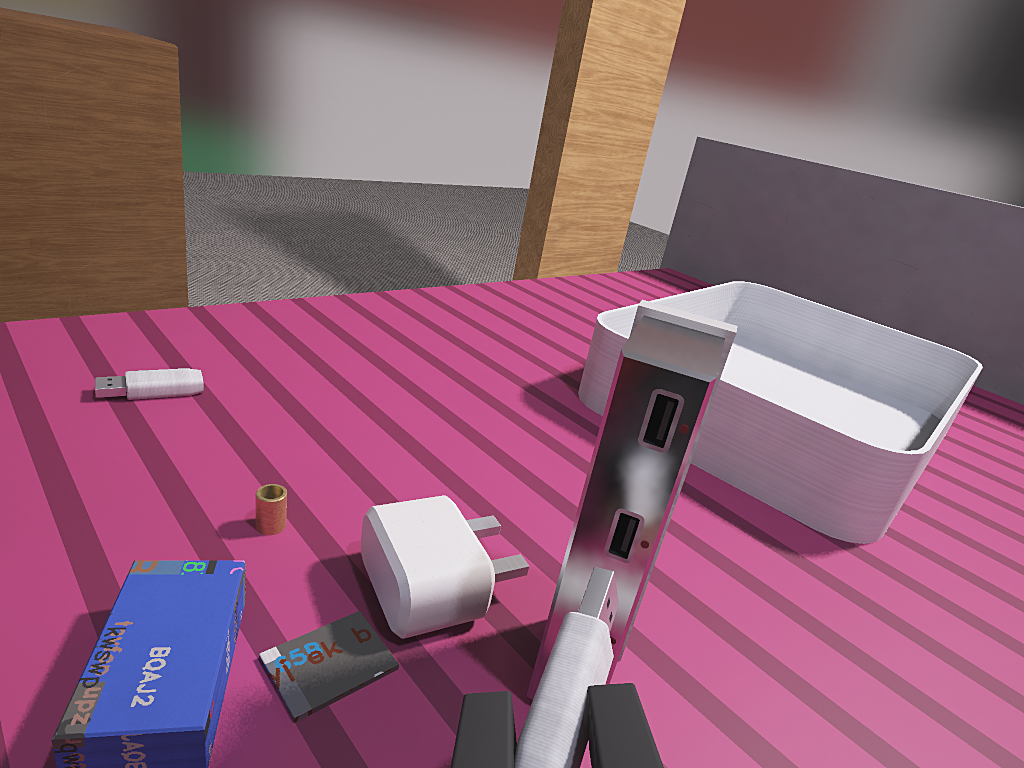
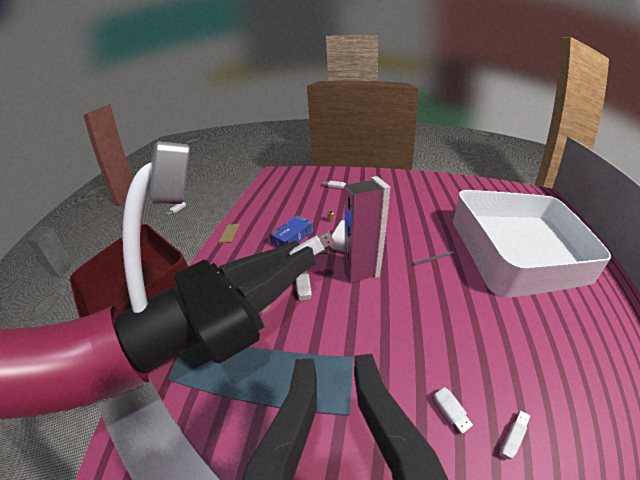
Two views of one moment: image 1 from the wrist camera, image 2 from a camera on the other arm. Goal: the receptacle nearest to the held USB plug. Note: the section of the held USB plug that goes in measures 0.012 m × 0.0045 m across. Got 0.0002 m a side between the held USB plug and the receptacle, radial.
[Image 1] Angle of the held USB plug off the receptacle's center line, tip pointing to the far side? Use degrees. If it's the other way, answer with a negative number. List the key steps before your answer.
Tip at [606, 584]
30 mm back along its center line: [560, 721]
If it were straight, that would be at [569, 690]
The difference has a component of 39.9 px to the far side
At about 3.91 px/mm, that's 39.9 / 3.91 = 10.2 mm
Its tail end leans asin(10.2 / 30) = 20° that way, so its tip points to the near side
Final answer: -20

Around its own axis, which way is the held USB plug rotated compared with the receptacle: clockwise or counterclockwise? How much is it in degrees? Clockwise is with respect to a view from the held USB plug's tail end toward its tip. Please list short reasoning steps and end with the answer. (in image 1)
Across its tip, its midline runs from [597, 582] to [617, 587]
Matched to the receptacle, that would run from [597, 580] to [616, 588]
So it's rolled about 15° counterclockwise
Final answer: 15° counterclockwise

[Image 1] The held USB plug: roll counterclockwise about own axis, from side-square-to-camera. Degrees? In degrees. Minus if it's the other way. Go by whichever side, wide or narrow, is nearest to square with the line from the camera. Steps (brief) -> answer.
Across its tip, its midline runs from [597, 582] to [617, 587]
Square to the camera, that would run from [597, 580] to [616, 588]
So it's rolled about 16° counterclockwise
Final answer: 16
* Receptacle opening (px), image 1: [623, 536]
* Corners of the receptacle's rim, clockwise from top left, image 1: [620, 512], [640, 519], [627, 559], [608, 552]
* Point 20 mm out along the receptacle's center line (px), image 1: [605, 588]
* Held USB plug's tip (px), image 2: [331, 236]
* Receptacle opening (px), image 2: [348, 231]
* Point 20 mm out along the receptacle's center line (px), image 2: [329, 236]
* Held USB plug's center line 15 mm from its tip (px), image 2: [318, 244]
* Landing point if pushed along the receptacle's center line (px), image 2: [348, 232]
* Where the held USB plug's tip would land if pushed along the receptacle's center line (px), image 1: [623, 538]

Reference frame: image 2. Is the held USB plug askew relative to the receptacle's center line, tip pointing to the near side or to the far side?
Near side

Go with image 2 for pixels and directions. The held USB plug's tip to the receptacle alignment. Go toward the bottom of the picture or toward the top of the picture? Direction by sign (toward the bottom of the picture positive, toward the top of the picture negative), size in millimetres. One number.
-0.6
